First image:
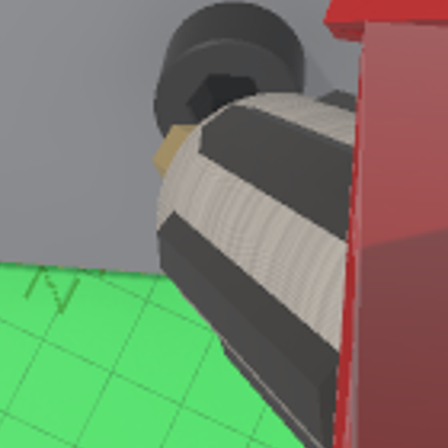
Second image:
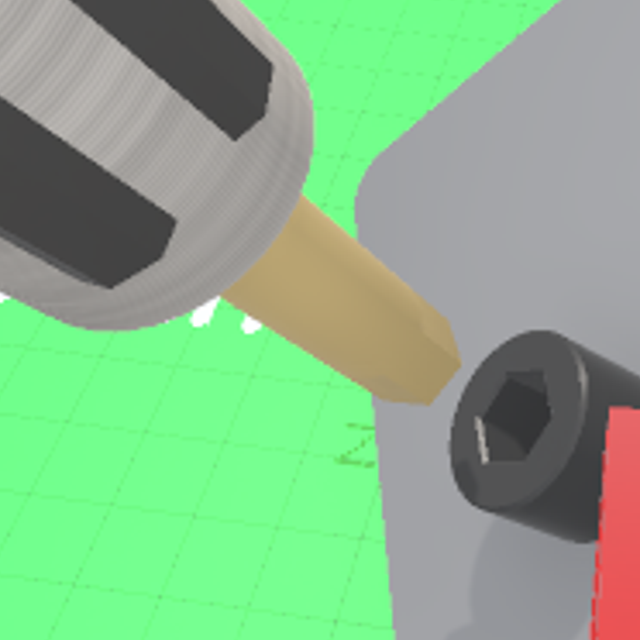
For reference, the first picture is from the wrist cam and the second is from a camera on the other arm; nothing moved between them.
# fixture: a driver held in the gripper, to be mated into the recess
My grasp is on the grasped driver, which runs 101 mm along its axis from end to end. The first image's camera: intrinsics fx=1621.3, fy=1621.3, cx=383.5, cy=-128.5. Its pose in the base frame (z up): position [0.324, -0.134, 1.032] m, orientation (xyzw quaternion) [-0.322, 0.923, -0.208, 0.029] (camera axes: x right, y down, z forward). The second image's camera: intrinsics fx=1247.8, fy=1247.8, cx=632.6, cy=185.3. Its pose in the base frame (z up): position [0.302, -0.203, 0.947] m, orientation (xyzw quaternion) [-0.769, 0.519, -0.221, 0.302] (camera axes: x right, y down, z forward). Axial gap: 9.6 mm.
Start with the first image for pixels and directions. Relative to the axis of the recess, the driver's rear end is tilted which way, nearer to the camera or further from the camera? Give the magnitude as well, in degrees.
23 degrees nearer

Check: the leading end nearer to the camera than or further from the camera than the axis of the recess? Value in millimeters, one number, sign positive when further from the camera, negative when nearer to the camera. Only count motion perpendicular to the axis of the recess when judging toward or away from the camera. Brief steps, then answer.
The first image: leading end at [191, 159], recess at [228, 109]
The second image: leading end at [418, 362], recess at [513, 417]
Let g be the gap along the axis, d the offset away from the first image's camera, and s the offset to the right in the first image
s ≈ -3.0 mm
In the first image it looks 5.9 mm out along the axis: 0.44 g + 0.9 d + 0.02 s = 5.9
In the second image it looks 9.5 mm out along the axis: 0.76 g + 0.49 d - 0.43 s = 9.5
Solving: g = 9.5 mm, d = 2.0 mm
Answer: 2.0

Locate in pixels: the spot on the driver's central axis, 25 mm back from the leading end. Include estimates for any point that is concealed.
[240, 190]

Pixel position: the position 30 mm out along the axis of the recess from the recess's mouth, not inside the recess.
[205, 247]

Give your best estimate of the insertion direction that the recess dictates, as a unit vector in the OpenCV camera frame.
[-0.02, -0.30, 0.95]

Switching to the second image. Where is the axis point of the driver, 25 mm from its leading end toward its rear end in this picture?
[278, 257]

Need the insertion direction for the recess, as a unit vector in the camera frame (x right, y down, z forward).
[0.63, 0.43, 0.65]

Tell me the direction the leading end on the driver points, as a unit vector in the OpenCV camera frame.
[0.24, 0.41, 0.88]

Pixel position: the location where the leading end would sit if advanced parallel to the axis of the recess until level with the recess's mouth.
[495, 396]

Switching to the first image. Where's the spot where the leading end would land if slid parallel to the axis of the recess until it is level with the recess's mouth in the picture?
[199, 119]

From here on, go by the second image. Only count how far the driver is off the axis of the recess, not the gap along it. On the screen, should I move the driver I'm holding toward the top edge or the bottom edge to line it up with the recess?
bottom

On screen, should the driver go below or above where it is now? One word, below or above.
below
